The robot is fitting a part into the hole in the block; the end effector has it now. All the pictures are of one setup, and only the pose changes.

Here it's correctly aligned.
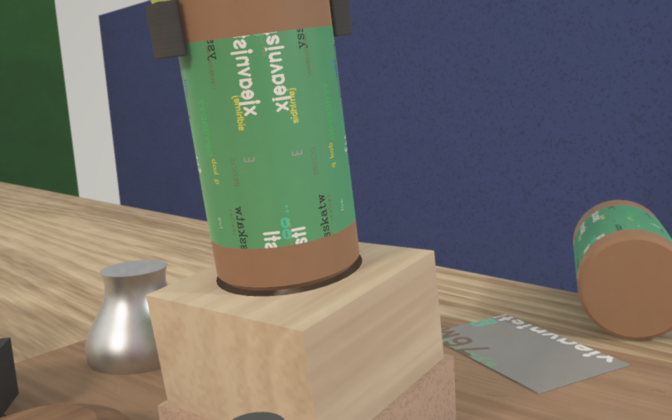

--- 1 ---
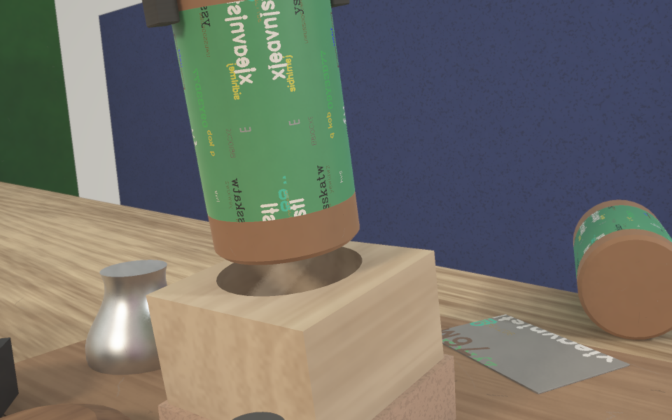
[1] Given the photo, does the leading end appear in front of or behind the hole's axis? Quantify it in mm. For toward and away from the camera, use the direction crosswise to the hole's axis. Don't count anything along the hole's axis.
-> in front, 3 mm
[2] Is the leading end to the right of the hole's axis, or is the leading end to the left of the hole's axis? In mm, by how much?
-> right, 1 mm
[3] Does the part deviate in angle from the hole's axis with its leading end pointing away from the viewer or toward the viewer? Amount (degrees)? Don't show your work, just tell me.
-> 0°
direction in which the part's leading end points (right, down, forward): [0.13, 0.96, 0.25]

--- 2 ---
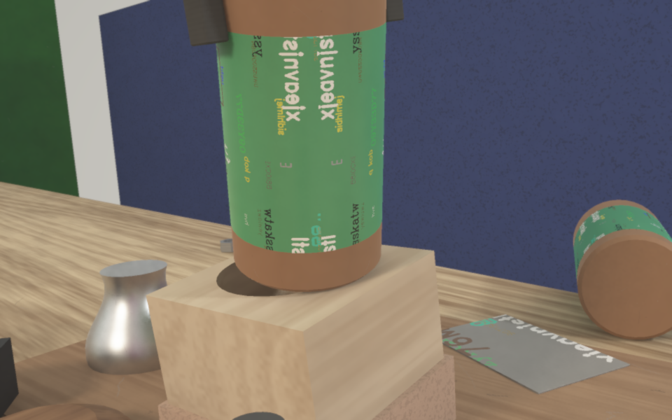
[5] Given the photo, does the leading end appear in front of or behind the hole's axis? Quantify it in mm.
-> in front, 6 mm
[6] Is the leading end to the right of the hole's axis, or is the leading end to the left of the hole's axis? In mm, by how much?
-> right, 7 mm
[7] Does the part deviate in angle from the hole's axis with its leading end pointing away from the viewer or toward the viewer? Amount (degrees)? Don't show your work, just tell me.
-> away, 11°
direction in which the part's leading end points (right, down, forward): [0.01, 0.91, 0.42]

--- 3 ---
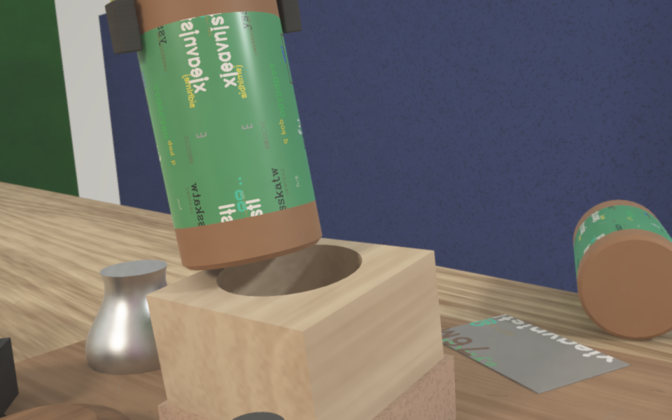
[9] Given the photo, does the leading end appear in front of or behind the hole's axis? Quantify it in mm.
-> behind, 5 mm
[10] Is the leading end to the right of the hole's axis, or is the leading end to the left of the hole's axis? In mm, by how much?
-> left, 12 mm
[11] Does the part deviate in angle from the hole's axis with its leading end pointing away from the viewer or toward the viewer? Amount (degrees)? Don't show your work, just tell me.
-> toward, 10°
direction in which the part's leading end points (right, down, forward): [0.19, 0.98, 0.07]

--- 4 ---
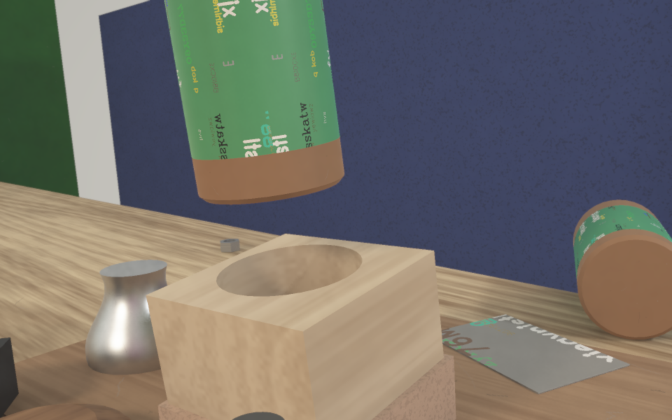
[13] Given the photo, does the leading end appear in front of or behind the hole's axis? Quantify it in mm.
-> behind, 2 mm
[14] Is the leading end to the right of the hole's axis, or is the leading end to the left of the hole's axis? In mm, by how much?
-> left, 2 mm
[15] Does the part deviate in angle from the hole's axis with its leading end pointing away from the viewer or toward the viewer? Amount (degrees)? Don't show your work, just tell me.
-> toward, 2°
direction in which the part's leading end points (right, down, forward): [0.13, 0.97, 0.21]

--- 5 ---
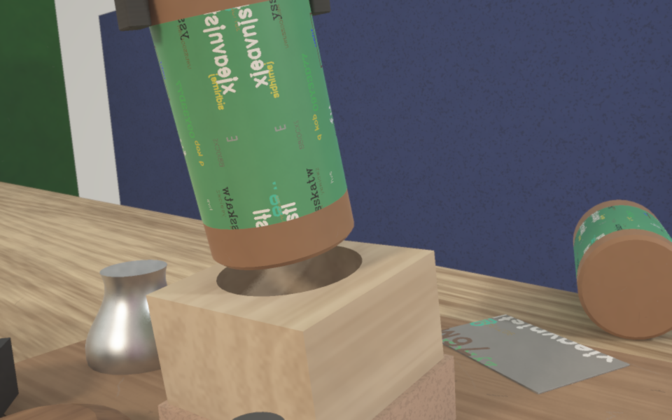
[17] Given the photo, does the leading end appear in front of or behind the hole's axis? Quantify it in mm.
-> in front, 1 mm
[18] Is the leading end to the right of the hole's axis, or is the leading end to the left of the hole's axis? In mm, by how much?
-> left, 1 mm
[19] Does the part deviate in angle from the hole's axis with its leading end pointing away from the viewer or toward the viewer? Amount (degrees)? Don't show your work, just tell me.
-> away, 2°
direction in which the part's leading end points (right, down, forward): [0.20, 0.94, 0.29]

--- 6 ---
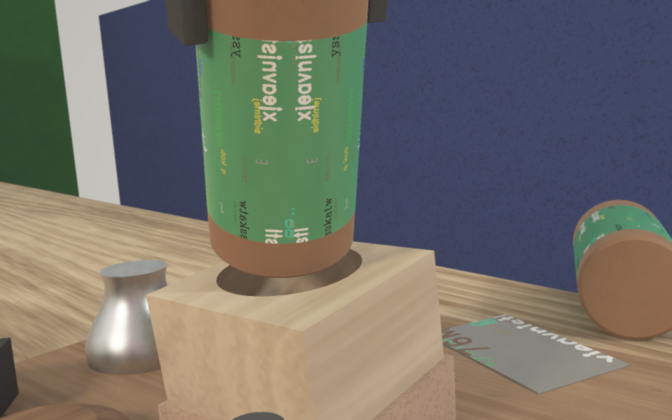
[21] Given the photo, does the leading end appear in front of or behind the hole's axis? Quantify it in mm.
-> behind, 3 mm
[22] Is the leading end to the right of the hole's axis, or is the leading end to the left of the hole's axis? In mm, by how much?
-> left, 1 mm
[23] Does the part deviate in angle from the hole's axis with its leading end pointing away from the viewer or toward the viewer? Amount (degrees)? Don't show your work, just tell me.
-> away, 18°
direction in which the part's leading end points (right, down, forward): [-0.04, 0.85, 0.53]

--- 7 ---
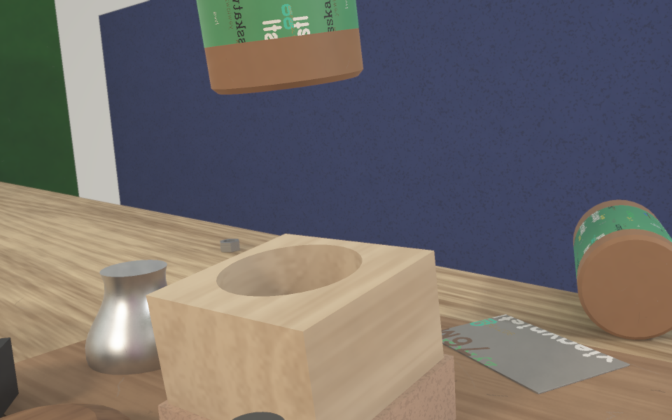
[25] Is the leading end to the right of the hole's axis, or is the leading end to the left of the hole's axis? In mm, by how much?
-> right, 9 mm
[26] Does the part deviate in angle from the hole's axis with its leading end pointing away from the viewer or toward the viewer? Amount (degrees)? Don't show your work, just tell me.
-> 0°
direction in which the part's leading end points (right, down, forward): [0.12, 0.96, 0.25]
